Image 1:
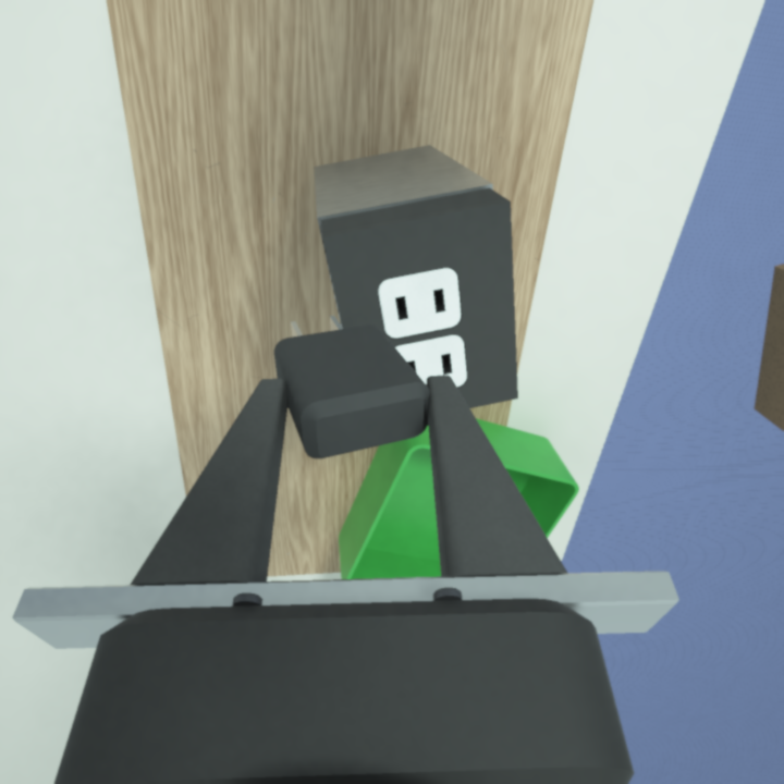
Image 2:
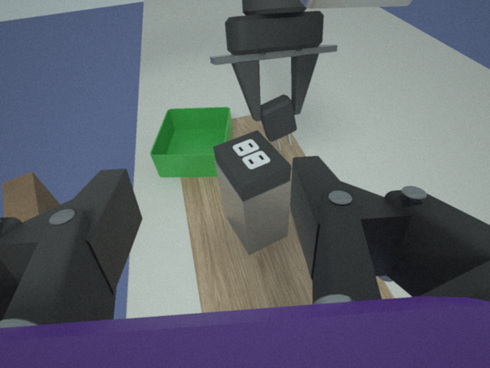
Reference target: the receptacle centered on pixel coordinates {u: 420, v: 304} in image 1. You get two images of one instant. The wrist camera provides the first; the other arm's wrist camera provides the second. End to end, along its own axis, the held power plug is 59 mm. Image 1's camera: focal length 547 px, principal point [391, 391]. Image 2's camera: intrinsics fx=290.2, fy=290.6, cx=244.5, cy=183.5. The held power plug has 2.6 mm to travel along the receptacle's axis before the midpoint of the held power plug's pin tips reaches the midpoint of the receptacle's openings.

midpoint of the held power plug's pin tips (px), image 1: [313, 327]
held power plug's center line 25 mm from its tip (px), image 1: [333, 361]
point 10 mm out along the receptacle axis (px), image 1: [426, 316]
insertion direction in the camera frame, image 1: [-0.13, -0.50, 0.85]
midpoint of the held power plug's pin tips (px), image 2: [284, 146]
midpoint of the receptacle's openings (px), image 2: [256, 159]
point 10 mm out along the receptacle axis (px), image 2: [255, 152]
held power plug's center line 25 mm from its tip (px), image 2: [280, 129]
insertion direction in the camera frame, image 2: [0.07, 0.68, 0.73]
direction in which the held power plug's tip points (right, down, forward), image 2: [0.28, 0.61, 0.74]
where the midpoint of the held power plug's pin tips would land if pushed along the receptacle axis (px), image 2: [284, 148]
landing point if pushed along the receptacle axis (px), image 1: [313, 323]

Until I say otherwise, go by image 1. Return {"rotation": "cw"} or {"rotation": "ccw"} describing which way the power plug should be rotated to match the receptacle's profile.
{"rotation": "ccw"}

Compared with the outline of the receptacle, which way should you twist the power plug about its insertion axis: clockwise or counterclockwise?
Twist it counterclockwise.

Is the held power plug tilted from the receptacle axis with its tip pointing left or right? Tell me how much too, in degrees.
12 degrees left

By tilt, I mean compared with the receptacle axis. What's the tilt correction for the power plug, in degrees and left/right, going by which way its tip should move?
12° right

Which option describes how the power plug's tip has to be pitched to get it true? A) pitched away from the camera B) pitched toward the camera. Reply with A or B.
A

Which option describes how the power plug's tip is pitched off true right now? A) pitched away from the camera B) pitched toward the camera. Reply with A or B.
B

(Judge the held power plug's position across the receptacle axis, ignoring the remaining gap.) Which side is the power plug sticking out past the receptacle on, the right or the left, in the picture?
left

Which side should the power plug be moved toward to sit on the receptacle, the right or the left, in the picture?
right

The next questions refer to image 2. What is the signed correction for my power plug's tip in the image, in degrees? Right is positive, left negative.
-12°

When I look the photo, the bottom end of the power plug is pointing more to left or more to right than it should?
right

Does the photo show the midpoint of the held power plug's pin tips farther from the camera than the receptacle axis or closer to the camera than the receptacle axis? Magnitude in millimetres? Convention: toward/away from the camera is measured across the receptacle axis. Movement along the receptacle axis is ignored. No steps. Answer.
17.9 mm farther

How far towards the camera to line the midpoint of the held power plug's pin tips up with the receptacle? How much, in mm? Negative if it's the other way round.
17.9
